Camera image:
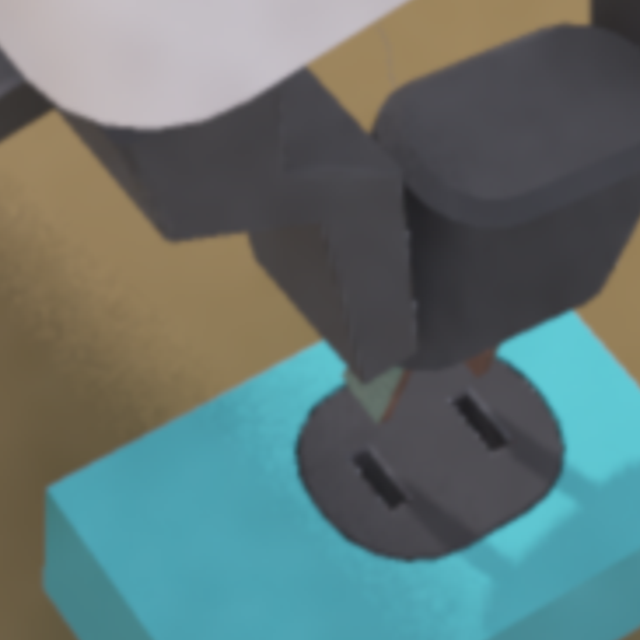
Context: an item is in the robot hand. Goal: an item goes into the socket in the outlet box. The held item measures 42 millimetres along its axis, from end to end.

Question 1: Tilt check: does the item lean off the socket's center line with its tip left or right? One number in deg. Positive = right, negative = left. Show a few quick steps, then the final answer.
Tip at (413, 376)
30 mm back along its center line: (501, 190)
If it were straight, that would be at (449, 198)
The difference has a component of 49.9 px right
At about 10.96 px/mm, that's 49.9 / 10.96 = 4.6 mm
Its back end leans asin(4.6 / 30) = 9° that way, so its tip points left
So: -9
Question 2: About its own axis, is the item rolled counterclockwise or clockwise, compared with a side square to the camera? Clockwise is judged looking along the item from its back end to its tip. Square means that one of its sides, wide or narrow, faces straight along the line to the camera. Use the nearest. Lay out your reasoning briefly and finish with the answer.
Across its tip, its midline runs from (395, 353) to (432, 400)
Square to the camera, that would run from (385, 363) to (442, 390)
So it's rolled about 32° clockwise
So: clockwise
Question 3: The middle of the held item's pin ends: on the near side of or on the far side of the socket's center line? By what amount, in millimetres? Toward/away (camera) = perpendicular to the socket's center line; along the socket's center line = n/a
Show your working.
Tip at (413, 376), socket at (430, 449)
Gap along the axis ≈ 7.7 mm
Pushed straight in, it lands at (405, 418)
Its miss has a component of 25.0 px to the far side
Scale that way ≈ 8.4 px/mm
Offset = 25.0 / 8.4 = 3.0 mm
So: 3.0 mm to the far side
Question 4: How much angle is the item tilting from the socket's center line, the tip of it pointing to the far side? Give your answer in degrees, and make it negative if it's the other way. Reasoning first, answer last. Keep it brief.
If it were straight, the item would be seen about 34° from end-on
It's seen about 39° from end-on
Its back end leans 39 - 34 = 5° to the far side, so its tip points to the near side
So: -5
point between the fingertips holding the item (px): (506, 190)
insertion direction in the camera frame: [-0.04, 0.63, 0.77]
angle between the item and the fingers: 19 deg
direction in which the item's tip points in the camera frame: [-0.20, 0.65, 0.73]
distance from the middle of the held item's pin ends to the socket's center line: 4.3 mm
